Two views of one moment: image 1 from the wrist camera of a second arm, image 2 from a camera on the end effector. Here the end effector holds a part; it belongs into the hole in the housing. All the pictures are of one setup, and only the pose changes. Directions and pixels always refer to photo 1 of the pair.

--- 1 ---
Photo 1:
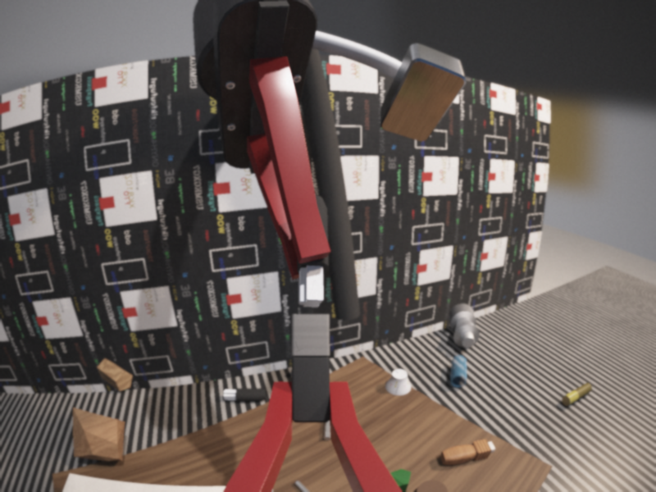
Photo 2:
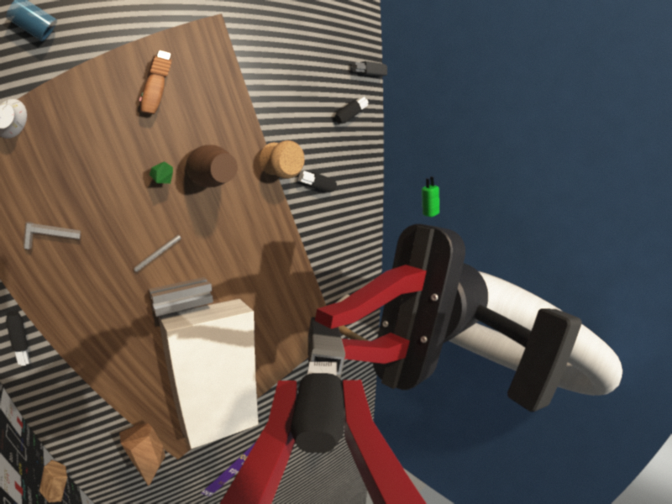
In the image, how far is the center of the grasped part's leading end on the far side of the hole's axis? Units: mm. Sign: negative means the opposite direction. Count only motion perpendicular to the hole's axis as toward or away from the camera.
2.1
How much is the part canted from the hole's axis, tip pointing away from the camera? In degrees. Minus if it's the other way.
-6
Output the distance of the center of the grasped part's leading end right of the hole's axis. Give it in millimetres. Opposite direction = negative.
0.8
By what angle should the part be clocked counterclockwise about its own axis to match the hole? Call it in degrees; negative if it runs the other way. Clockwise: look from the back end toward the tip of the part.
-9
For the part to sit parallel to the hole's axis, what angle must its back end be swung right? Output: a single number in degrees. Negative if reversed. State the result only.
0
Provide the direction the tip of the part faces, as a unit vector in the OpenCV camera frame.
[0.02, 0.91, -0.42]
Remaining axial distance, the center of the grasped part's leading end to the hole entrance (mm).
5.8 mm

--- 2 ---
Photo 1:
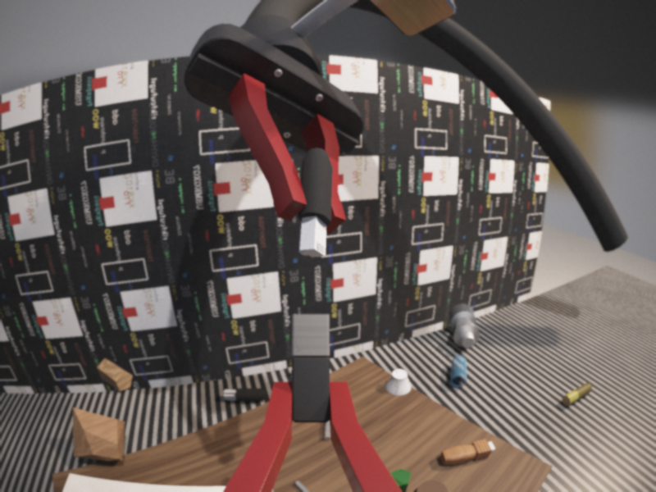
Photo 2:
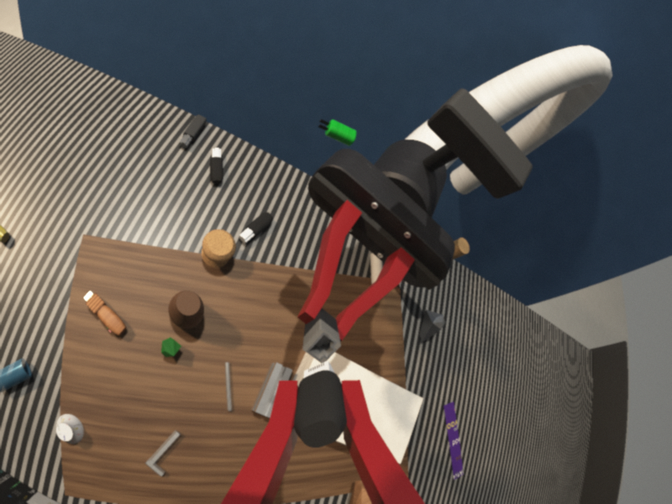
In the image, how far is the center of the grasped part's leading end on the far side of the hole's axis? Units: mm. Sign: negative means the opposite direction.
1.2
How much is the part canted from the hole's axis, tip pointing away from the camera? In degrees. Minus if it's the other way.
3
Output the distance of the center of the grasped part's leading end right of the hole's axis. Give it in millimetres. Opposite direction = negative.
0.9
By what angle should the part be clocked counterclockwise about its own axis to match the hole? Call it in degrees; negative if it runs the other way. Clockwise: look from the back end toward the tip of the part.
25
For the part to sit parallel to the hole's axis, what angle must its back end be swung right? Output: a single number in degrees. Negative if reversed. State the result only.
-3
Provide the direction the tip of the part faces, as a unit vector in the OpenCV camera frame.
[-0.04, 0.96, -0.29]
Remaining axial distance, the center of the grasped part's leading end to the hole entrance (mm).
27.6 mm

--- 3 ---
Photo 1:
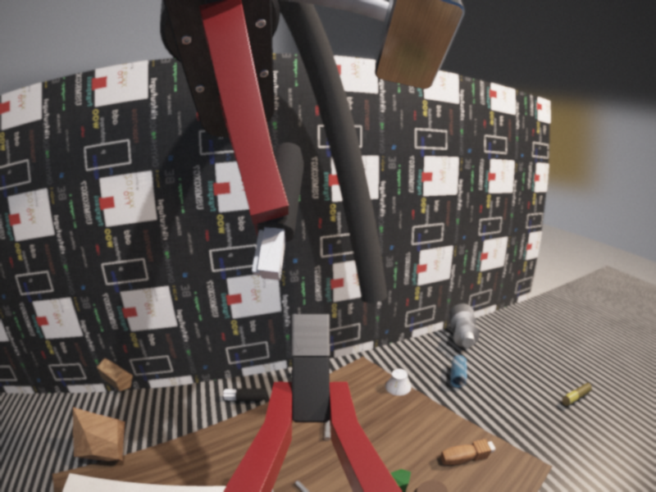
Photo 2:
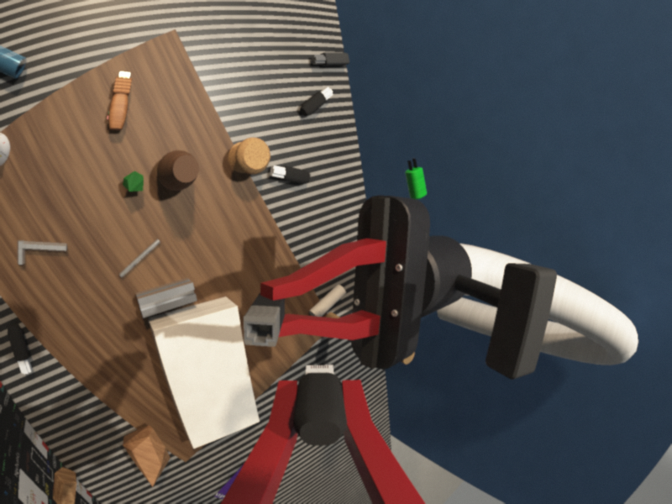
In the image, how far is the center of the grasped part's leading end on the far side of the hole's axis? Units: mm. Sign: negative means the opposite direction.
-27.1
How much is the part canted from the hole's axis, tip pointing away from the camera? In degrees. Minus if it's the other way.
0
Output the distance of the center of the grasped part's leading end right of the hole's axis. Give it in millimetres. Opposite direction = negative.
-15.4
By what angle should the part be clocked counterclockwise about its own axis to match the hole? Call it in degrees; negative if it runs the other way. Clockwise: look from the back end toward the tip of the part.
-3
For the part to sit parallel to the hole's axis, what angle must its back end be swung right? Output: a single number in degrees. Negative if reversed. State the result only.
-5
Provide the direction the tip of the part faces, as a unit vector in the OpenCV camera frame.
[-0.09, 0.94, -0.34]
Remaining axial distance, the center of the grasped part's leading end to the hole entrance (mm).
10.3 mm

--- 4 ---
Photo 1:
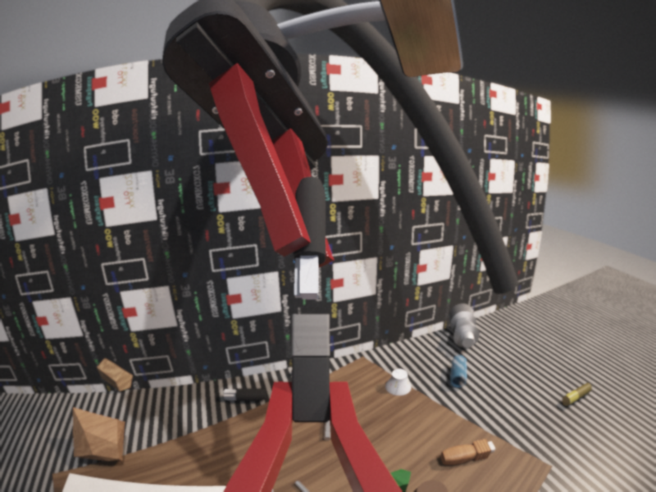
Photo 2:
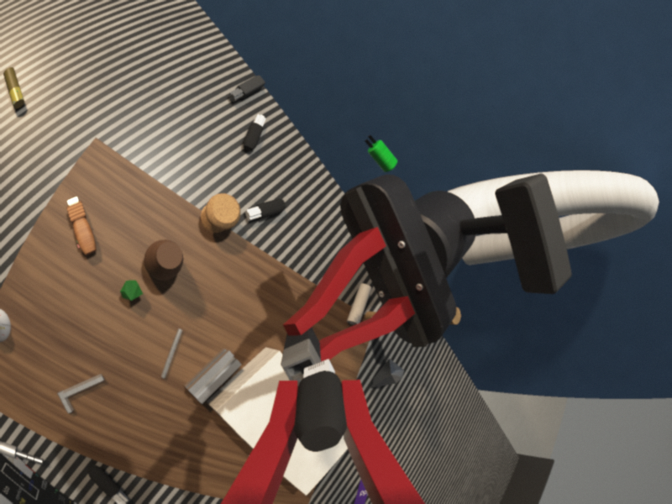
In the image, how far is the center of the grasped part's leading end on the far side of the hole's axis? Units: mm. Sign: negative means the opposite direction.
-8.9
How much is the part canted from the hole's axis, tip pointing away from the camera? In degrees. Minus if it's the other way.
-1
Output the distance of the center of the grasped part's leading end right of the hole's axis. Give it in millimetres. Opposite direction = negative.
-0.5
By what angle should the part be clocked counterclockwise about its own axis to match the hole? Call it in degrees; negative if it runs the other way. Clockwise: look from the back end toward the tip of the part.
2
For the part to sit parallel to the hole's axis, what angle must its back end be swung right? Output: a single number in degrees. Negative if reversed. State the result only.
0
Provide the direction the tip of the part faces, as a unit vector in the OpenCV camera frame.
[0.01, 0.94, -0.35]
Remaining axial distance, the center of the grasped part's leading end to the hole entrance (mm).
6.8 mm

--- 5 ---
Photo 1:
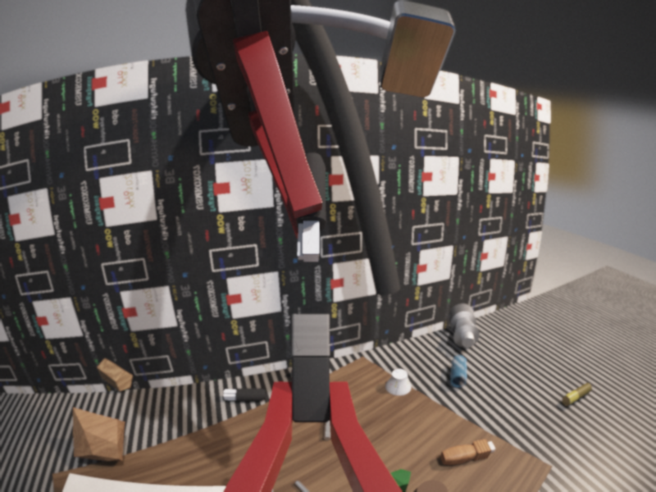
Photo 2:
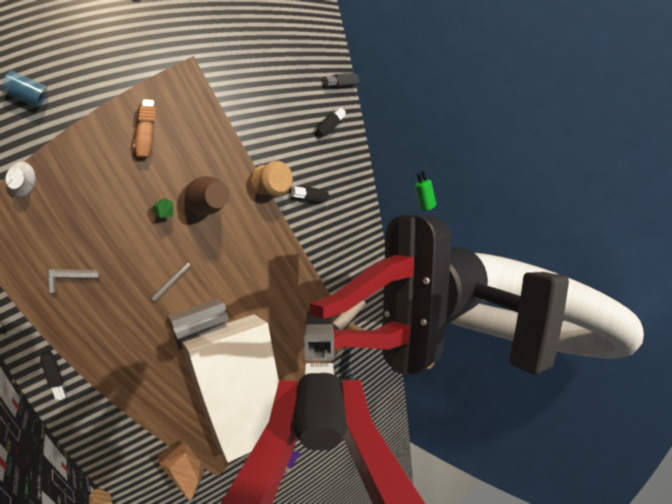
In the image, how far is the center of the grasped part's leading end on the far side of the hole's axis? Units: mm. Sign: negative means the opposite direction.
0.0
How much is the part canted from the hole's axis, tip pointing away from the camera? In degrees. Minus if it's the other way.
0
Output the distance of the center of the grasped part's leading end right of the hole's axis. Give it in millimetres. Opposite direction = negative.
0.0
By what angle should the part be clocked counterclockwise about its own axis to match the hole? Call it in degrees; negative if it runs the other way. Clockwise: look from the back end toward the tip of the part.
0
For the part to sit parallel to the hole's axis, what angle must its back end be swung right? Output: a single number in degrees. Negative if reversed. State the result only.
0
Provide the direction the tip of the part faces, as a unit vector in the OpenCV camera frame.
[0.01, 0.95, -0.33]
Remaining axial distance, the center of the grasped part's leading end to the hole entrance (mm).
25.1 mm
